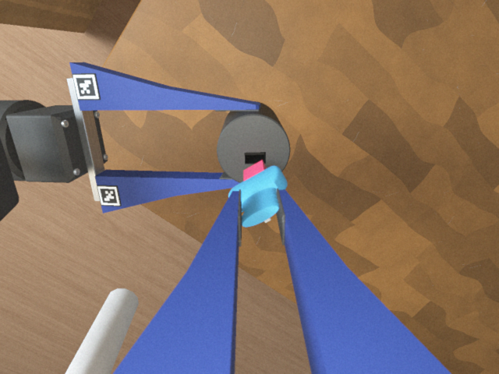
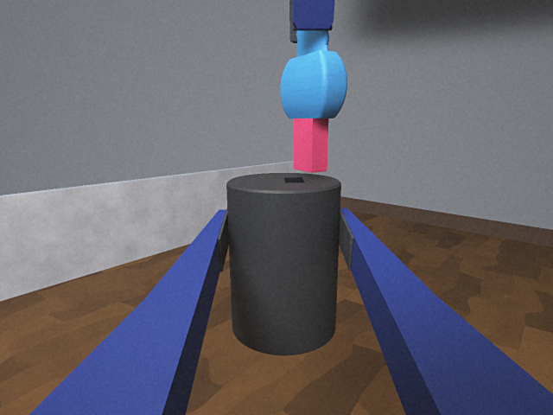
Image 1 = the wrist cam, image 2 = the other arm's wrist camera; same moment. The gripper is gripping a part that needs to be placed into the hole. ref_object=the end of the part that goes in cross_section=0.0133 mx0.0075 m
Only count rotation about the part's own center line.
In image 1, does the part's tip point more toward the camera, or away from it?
Away

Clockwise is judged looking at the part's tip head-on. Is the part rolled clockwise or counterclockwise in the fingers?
Clockwise
